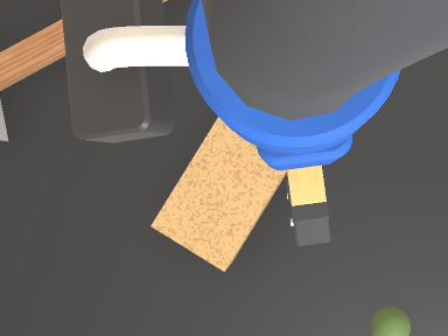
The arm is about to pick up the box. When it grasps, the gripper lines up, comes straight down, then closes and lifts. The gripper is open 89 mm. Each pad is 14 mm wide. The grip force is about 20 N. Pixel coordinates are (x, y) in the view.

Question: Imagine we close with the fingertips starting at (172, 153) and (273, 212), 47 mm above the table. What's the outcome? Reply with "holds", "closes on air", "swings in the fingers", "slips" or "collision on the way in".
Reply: holds
